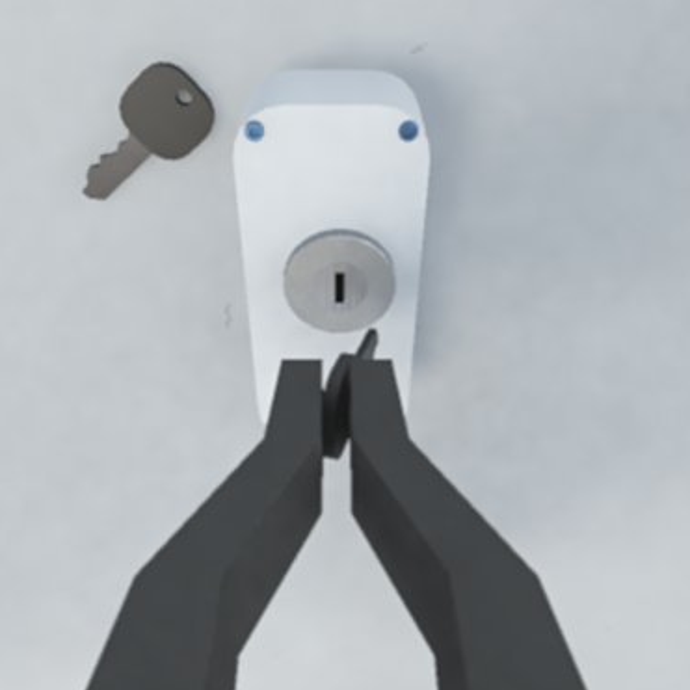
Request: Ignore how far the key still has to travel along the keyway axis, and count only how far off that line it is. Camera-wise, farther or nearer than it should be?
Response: Farther

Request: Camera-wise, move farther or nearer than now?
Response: Nearer

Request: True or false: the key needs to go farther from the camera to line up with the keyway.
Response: False

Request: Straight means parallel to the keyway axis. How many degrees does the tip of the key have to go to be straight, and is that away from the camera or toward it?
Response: 11°, toward the camera

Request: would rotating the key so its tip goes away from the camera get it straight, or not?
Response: no

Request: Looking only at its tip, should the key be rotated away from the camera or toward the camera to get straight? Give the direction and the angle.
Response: Toward the camera, 11°

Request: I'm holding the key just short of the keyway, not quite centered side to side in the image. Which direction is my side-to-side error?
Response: Rightward.

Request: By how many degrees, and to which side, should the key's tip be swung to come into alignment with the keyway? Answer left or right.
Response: 15 degrees, left
